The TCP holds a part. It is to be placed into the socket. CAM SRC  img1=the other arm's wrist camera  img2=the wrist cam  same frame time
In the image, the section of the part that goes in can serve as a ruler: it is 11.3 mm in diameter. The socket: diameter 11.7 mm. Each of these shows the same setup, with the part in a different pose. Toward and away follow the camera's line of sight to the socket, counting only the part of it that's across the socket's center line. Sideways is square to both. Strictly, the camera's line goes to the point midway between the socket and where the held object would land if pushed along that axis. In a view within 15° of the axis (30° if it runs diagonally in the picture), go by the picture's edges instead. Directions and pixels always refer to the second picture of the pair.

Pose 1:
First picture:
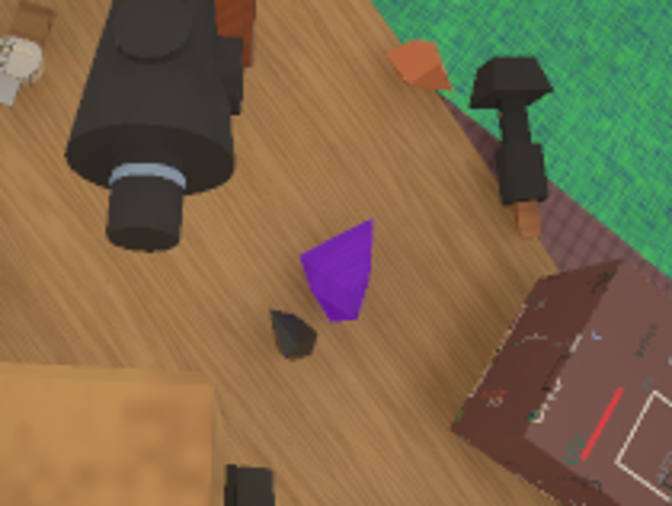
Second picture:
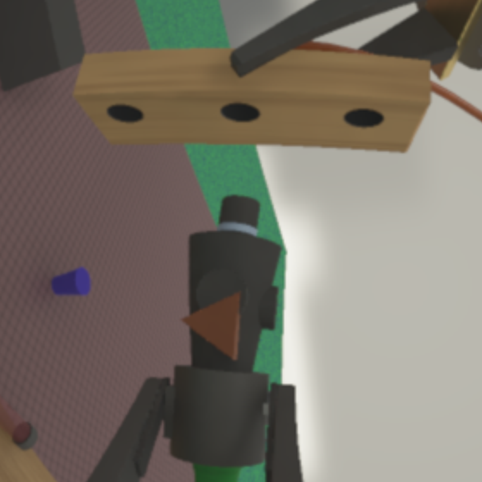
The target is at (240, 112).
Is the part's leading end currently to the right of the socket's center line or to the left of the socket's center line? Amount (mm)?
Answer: Right, 3.3 mm

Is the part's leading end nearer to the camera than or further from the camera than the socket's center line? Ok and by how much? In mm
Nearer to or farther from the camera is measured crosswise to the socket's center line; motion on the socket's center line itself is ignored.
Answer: Further, 2.4 mm
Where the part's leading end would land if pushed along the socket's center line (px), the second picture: (250, 117)

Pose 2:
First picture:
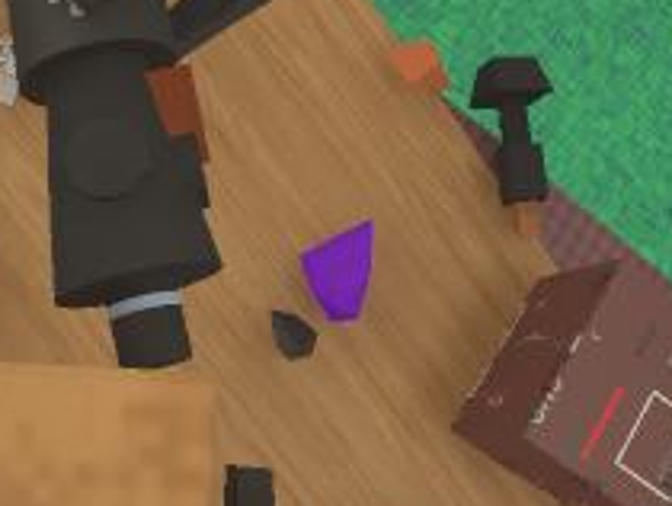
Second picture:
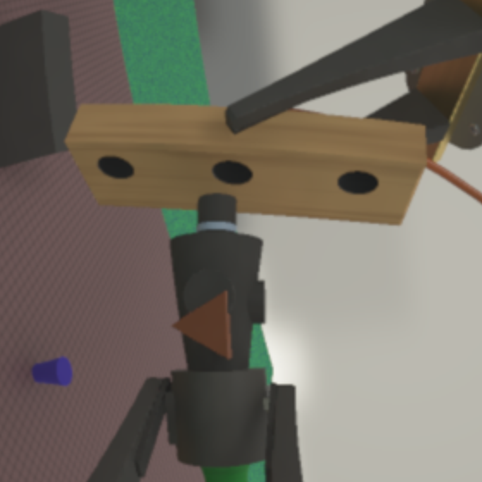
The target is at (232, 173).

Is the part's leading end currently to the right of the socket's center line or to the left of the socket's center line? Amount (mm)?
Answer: Left, 2.8 mm

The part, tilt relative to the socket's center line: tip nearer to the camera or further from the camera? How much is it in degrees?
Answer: Nearer, 15 deg
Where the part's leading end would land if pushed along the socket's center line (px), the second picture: (222, 172)

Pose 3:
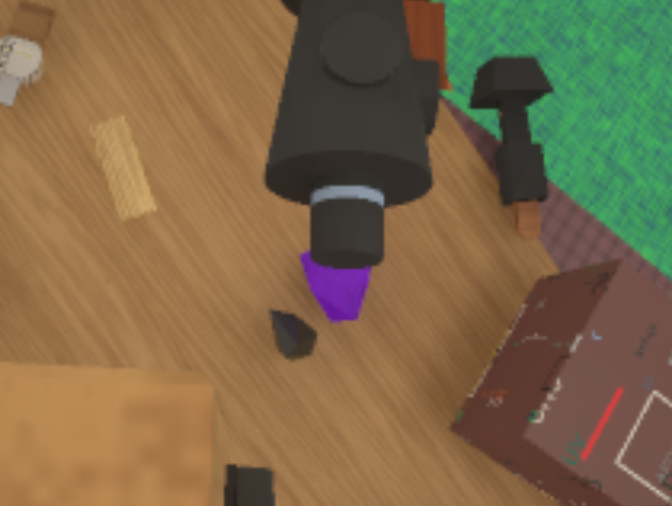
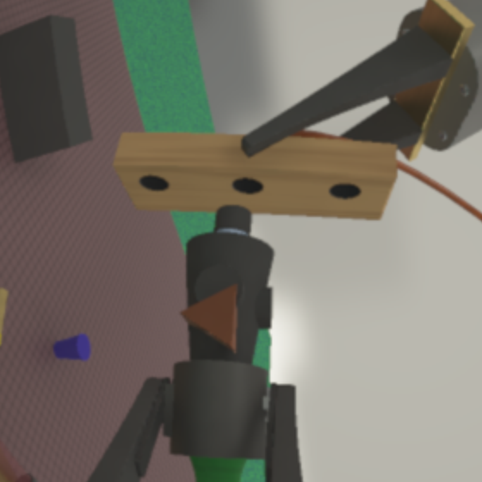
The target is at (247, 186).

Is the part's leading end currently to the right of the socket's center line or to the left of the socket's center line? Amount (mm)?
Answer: Left, 3.3 mm

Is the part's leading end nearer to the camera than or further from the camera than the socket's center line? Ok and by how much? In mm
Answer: Nearer, 27.7 mm

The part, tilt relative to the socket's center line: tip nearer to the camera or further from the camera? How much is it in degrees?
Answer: 0 deg
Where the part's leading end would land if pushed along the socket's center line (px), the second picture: (244, 143)

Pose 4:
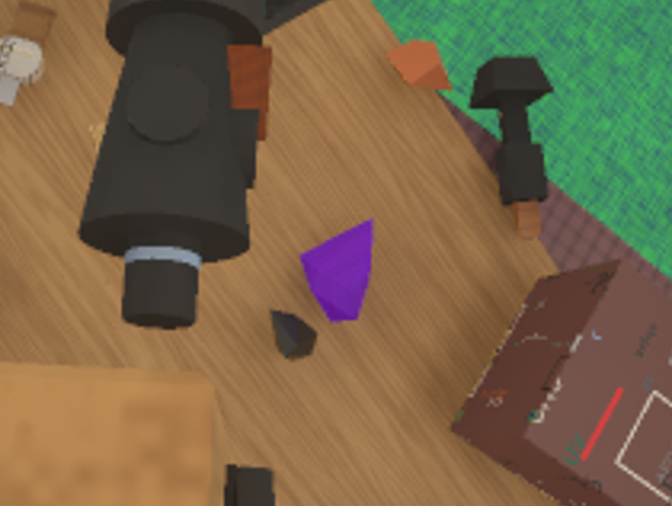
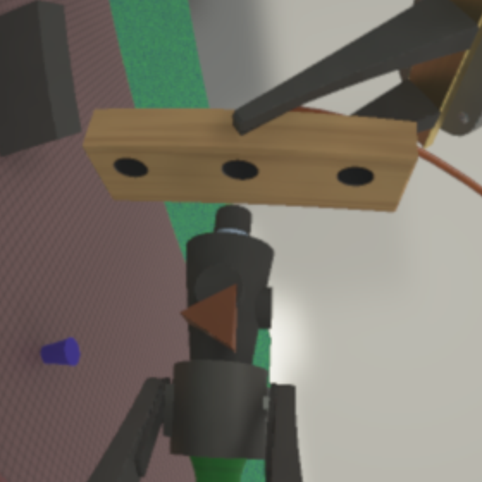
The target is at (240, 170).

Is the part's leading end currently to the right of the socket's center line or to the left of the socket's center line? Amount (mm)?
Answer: 0.0 mm

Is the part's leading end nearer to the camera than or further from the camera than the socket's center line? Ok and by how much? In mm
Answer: 0.0 mm

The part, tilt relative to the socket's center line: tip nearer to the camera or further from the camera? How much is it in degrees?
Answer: 0 deg
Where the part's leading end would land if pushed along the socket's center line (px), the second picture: (240, 170)

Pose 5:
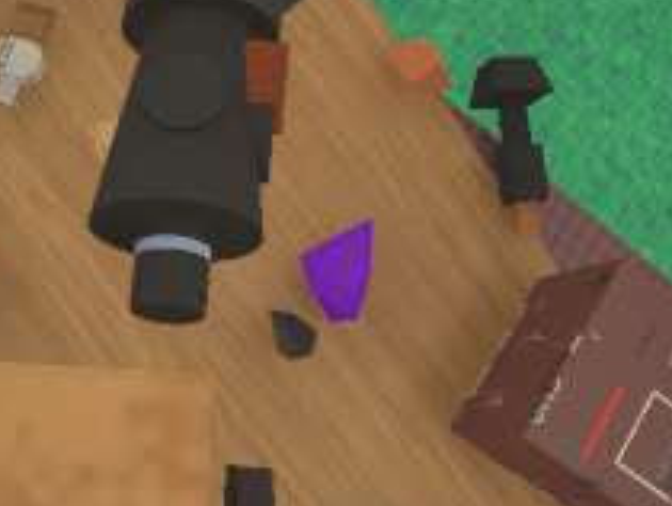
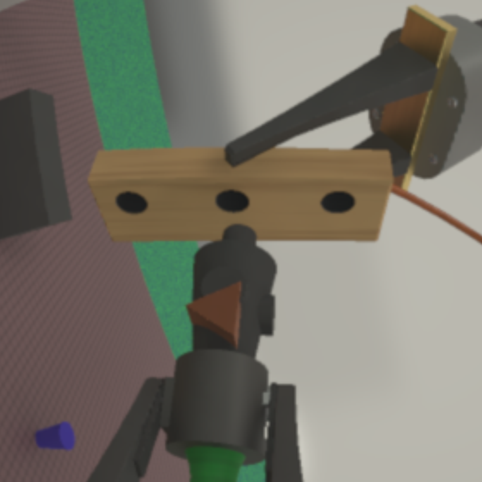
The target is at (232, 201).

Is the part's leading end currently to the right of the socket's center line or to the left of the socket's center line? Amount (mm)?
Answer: Right, 3.7 mm

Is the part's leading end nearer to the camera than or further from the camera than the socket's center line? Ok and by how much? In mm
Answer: Nearer, 2.2 mm

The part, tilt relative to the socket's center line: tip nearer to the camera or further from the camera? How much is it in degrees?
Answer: Further, 1 deg
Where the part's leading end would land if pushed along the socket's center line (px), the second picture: (243, 198)

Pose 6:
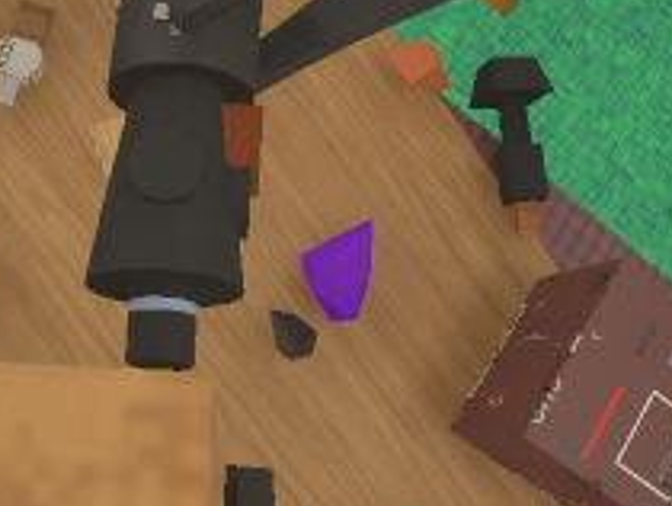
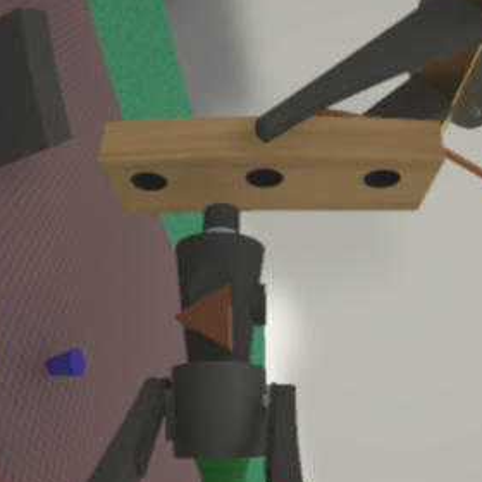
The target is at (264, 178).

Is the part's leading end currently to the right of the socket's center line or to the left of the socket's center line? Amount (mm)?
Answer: Left, 12.4 mm

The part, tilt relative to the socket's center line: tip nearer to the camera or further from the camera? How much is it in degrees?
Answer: 0 deg
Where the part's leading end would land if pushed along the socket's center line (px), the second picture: (224, 180)
